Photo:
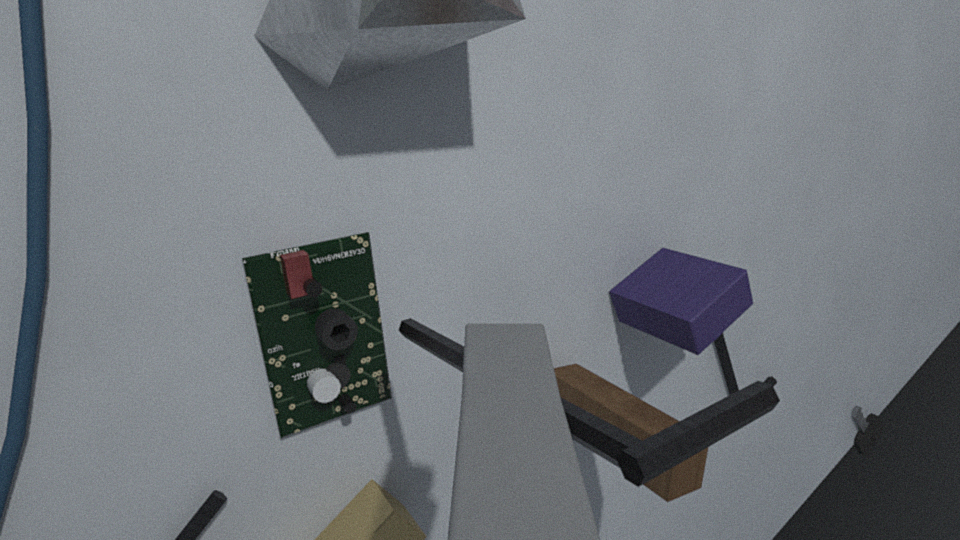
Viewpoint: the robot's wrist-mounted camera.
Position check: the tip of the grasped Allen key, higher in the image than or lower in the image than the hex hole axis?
higher
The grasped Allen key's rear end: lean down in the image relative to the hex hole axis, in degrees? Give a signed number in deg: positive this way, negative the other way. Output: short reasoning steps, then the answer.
Tip at [406, 327]
50 mm back along its center line: [522, 392]
If it were straight, that would be at [523, 415]
The difference has a component of 22.1 px up in the image
At about 4.97 px/mm, that's 22.1 / 4.97 = 4.4 mm
Its rear end leans asin(4.4 / 50) = 5° that way, so its tip points down in the image
So: -5
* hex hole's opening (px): [340, 333]
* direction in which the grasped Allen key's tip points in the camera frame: [-0.52, -0.15, 0.84]
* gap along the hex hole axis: 20.2 mm
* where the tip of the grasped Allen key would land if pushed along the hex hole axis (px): [376, 304]
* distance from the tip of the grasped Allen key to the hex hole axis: 12.5 mm
